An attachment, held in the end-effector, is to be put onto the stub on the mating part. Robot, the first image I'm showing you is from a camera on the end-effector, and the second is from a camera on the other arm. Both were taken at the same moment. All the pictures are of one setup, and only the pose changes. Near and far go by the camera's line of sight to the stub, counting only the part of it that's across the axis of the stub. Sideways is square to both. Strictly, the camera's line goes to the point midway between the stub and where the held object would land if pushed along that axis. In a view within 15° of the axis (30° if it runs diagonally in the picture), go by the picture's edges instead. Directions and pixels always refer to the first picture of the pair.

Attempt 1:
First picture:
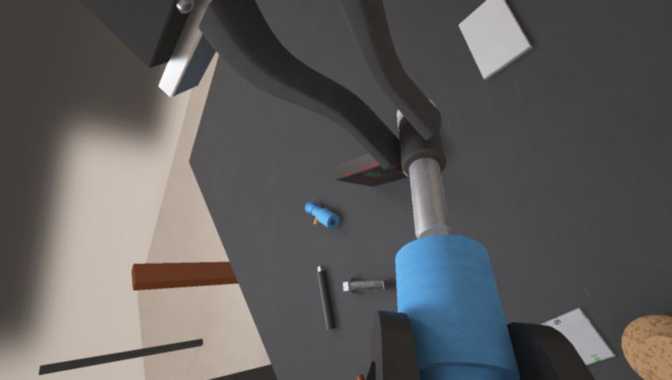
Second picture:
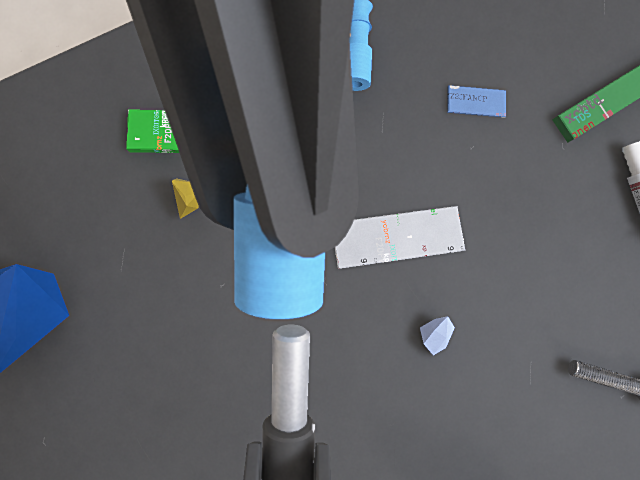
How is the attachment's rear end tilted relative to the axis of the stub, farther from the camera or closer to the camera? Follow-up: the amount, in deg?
0°
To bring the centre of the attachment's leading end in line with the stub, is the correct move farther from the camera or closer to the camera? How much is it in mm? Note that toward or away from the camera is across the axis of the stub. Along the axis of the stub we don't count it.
4 mm farther
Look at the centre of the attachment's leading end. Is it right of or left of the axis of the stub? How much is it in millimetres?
1 mm right
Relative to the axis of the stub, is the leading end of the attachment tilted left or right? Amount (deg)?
0°
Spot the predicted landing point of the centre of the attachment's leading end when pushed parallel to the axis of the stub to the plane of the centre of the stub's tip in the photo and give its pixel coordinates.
(435, 226)

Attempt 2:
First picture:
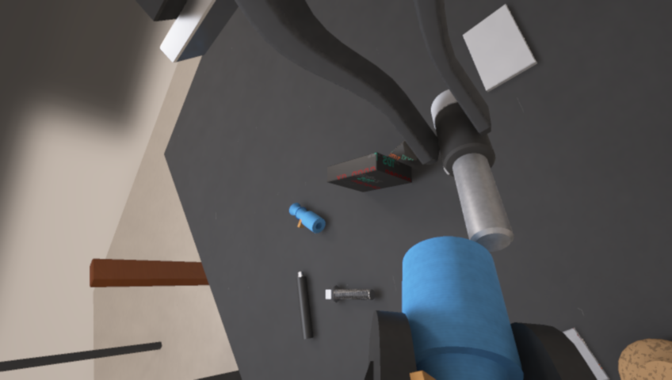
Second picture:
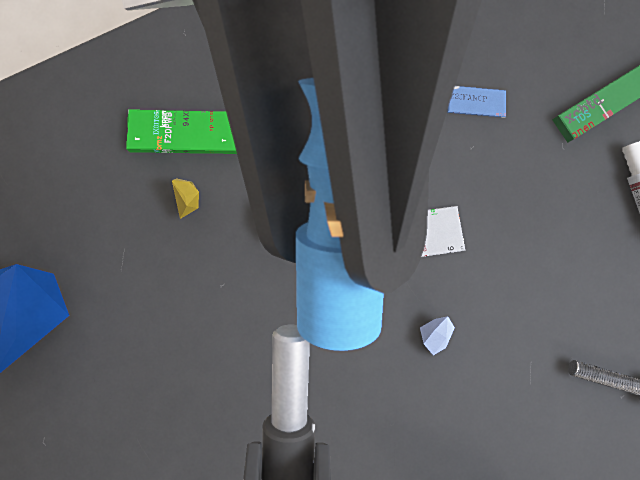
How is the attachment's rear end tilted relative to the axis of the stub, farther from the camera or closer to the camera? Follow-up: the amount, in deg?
9° closer
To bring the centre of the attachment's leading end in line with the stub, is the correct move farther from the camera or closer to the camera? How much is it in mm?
4 mm closer
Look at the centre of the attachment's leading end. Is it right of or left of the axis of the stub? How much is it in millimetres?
10 mm left
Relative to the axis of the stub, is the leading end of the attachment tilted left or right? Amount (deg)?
1° right
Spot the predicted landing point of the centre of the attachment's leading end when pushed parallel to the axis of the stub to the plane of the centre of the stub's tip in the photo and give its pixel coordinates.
(445, 258)

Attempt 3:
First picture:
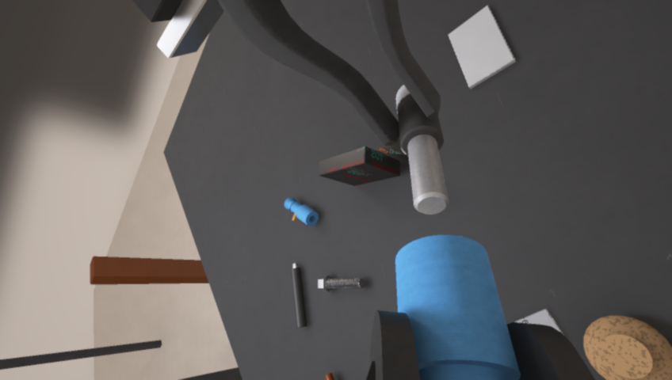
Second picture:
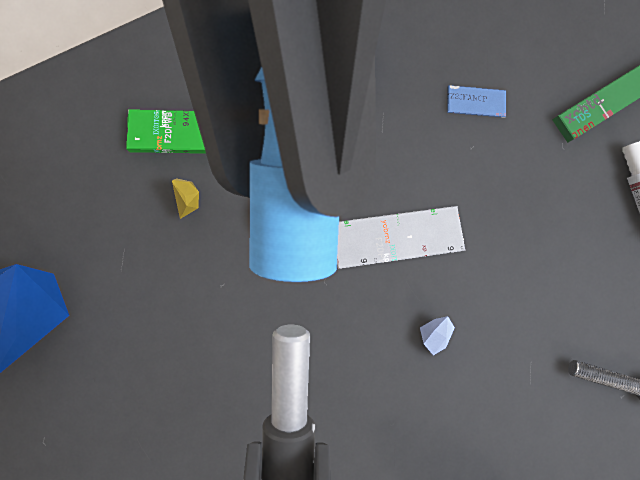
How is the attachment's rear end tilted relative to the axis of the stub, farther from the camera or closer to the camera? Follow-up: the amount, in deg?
0°
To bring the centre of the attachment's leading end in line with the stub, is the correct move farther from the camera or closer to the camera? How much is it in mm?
0 mm
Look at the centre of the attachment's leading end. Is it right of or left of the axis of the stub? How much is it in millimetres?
0 mm
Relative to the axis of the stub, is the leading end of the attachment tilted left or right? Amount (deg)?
0°
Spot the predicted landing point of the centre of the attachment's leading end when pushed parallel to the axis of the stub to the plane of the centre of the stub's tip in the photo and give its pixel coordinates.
(431, 205)

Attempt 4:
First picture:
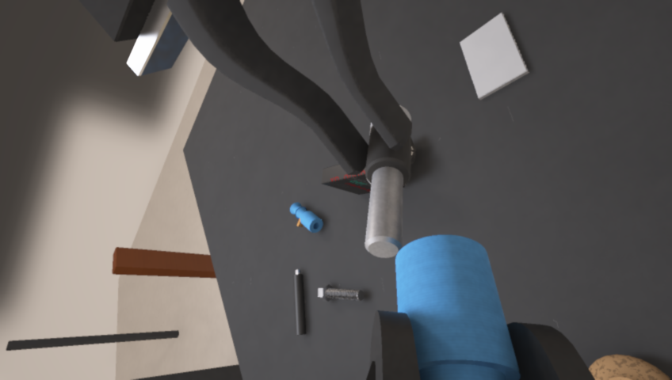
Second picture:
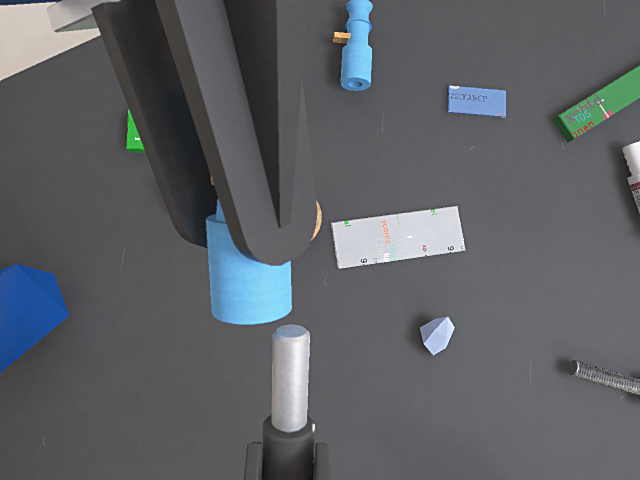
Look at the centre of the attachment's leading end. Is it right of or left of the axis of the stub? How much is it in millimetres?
12 mm right
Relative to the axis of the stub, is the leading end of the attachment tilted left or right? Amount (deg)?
4° left
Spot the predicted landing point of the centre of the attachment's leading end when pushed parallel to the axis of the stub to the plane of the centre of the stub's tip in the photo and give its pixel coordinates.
(439, 252)
